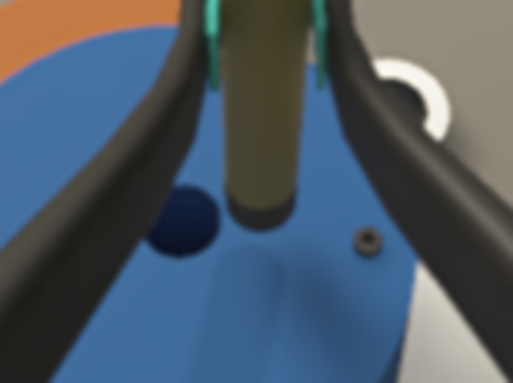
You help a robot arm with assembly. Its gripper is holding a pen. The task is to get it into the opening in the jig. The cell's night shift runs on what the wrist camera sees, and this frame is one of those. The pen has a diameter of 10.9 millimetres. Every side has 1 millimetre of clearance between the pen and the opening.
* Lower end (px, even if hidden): [260, 201]
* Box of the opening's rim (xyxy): [140, 183, 222, 259]
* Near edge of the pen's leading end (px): [263, 229]
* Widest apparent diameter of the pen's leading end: 59 px
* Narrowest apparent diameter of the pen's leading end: 54 px
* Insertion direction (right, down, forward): [0.02, 0.64, 0.77]
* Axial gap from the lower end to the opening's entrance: 8.2 mm
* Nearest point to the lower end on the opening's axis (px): [177, 195]
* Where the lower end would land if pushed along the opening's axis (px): [261, 227]
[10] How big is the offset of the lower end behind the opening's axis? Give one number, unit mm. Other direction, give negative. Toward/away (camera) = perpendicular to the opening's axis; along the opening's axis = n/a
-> -2.5
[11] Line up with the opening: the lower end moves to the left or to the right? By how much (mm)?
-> 12.3 mm left
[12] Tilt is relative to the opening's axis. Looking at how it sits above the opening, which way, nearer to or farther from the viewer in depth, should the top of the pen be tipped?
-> Away from the viewer
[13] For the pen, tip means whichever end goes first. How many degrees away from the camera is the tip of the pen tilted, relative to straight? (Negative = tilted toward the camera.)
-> 3°
